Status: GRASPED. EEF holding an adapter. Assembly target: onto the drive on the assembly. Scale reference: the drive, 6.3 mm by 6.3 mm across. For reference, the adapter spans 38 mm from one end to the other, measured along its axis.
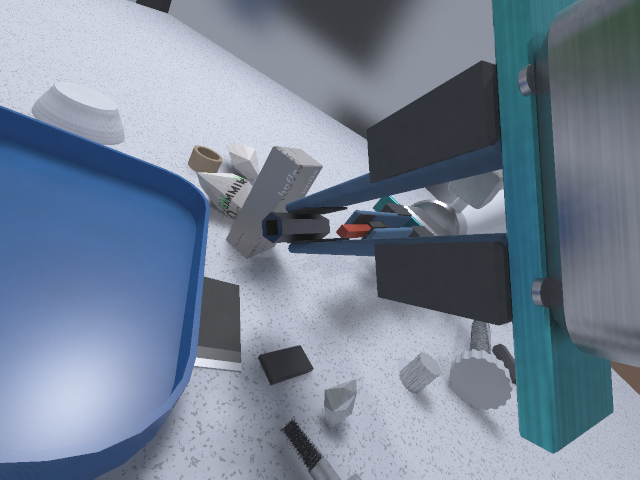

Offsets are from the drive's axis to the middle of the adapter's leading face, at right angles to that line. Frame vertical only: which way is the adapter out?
Toward the top
